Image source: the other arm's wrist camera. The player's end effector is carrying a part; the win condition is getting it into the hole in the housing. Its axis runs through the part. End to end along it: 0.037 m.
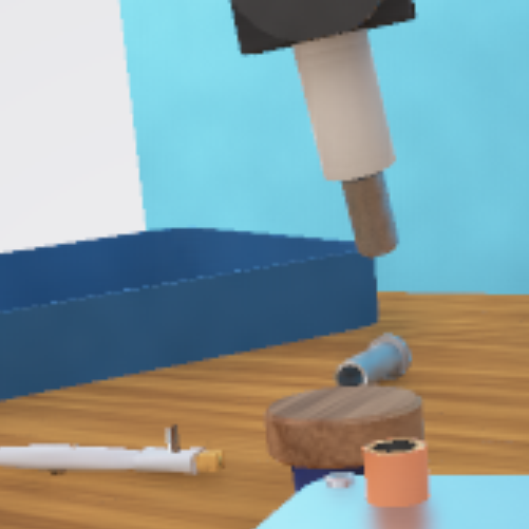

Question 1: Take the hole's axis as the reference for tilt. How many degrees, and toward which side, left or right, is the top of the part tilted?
9.0 degrees, left

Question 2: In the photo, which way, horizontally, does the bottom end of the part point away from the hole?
Right

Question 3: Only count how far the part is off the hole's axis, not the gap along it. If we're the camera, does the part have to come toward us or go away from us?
away from us

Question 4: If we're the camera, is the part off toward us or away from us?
toward us

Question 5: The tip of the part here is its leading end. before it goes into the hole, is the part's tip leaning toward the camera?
no

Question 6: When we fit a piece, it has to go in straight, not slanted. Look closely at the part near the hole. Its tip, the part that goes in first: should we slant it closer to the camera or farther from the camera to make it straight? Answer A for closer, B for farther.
A

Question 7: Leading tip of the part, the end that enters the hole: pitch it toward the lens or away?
Toward the lens
